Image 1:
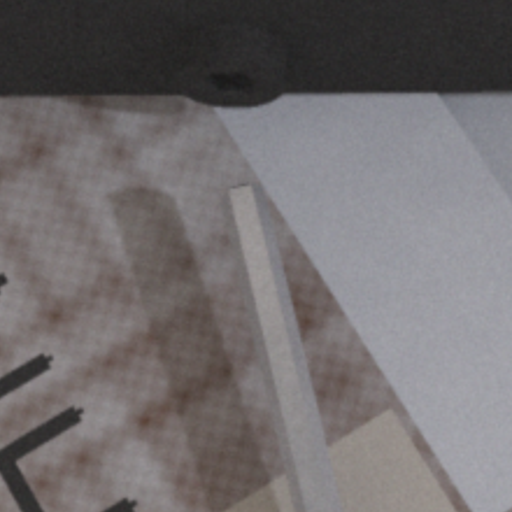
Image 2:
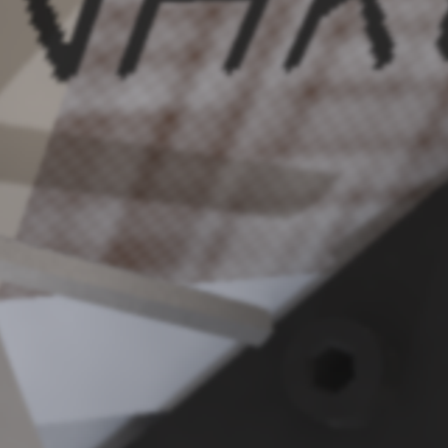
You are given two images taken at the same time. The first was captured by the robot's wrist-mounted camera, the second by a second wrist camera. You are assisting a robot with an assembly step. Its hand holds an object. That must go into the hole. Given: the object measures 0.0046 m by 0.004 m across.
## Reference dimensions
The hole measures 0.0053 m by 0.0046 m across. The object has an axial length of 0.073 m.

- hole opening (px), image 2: (330, 367)
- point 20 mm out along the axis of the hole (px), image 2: (226, 310)
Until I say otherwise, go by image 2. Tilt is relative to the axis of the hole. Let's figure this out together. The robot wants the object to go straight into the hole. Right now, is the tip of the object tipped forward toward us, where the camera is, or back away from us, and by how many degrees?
Forward toward us, 10 degrees.
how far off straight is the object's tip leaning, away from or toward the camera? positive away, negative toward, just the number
-10°
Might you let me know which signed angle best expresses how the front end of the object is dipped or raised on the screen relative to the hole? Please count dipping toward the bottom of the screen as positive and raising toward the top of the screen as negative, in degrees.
-11°
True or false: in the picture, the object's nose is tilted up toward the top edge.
True
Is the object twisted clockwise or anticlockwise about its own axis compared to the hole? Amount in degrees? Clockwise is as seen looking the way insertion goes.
clockwise, 1°
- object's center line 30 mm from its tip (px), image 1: (310, 477)
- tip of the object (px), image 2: (258, 325)
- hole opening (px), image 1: (229, 85)
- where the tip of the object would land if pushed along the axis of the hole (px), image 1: (243, 97)
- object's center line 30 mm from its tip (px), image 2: (26, 264)
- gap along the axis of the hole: 10.0 mm
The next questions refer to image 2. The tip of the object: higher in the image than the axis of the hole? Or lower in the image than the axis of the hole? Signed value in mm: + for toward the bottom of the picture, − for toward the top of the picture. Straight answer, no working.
-0.2
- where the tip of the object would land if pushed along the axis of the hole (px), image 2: (308, 353)
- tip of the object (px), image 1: (241, 189)
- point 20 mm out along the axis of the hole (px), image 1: (225, 277)
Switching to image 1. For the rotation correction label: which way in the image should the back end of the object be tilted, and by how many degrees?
Left, 14°
